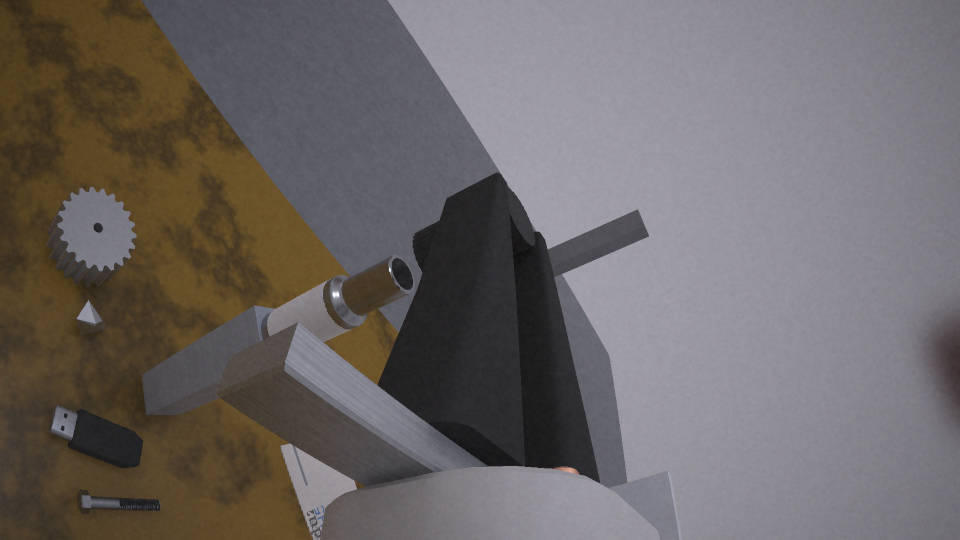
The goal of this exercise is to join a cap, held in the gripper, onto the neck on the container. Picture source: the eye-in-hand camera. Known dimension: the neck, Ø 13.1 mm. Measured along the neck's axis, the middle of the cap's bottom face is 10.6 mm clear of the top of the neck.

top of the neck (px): [402, 273]
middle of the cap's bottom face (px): [430, 259]
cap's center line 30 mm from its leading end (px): [518, 217]
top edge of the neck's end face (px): [393, 254]
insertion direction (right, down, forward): [-0.85, 0.38, 0.35]
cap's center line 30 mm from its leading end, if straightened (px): [518, 217]
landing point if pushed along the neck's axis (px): [403, 272]
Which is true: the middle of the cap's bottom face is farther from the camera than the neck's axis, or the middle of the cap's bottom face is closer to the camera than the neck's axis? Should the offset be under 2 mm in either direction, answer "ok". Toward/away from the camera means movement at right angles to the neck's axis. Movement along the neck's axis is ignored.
ok
